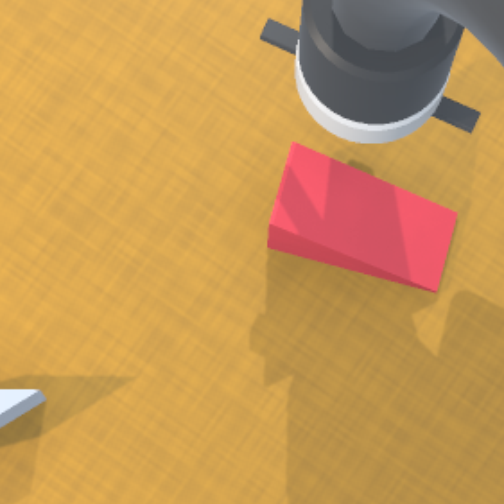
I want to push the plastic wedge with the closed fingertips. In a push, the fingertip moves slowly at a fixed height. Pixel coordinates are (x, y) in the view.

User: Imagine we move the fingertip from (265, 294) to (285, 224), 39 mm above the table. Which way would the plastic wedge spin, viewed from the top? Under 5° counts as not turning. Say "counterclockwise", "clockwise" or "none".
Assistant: clockwise
